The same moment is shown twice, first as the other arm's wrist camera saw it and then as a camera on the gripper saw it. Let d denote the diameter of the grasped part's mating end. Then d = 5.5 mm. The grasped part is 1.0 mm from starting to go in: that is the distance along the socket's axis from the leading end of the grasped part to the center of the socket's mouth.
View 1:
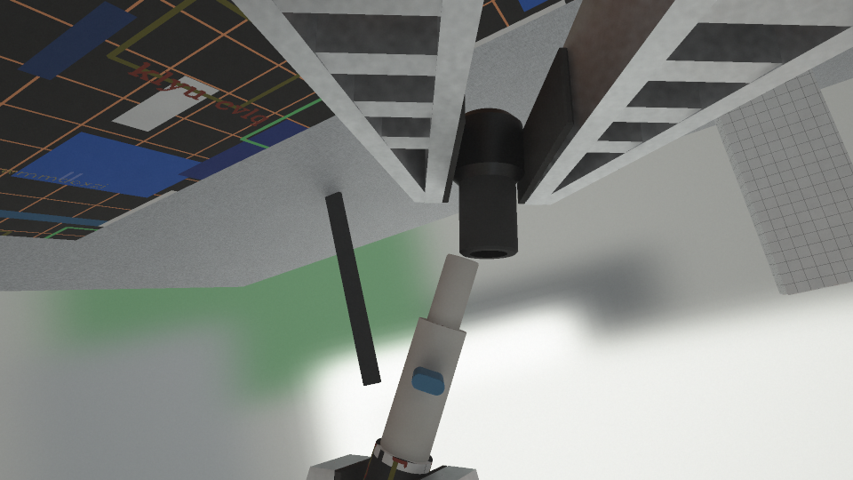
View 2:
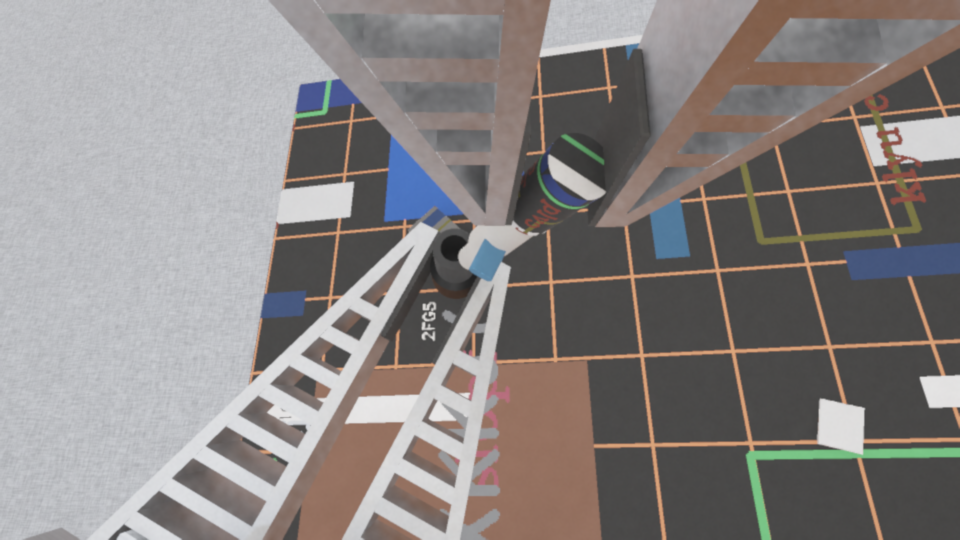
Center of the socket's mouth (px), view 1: [488, 254]
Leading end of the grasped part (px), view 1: [463, 258]
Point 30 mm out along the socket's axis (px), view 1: [492, 447]
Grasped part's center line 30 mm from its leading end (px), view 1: [407, 439]
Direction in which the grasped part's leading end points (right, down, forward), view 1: [0.30, -0.95, 0.10]
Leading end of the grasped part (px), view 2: [470, 258]
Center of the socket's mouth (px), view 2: [454, 248]
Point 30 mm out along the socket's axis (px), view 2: [450, 192]
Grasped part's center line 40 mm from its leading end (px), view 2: [551, 190]
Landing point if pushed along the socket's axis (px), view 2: [470, 259]
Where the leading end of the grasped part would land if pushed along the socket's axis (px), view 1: [463, 252]

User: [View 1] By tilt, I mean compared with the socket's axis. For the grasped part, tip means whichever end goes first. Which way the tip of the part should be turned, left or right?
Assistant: It should be turned to the left.

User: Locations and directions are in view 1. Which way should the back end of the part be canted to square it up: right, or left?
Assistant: It should be canted right.

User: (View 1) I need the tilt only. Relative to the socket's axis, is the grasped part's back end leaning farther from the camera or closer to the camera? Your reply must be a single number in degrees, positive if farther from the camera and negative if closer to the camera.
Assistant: +5

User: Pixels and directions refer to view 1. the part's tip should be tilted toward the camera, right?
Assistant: no

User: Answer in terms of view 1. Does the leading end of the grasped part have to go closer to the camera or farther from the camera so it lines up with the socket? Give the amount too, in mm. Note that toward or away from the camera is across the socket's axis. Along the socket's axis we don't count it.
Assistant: Farther, 1.3 mm

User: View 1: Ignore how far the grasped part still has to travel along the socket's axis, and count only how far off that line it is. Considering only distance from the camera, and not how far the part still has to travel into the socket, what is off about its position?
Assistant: It is too close to the camera

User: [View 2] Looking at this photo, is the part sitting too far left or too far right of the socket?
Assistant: It's sitting too far right.
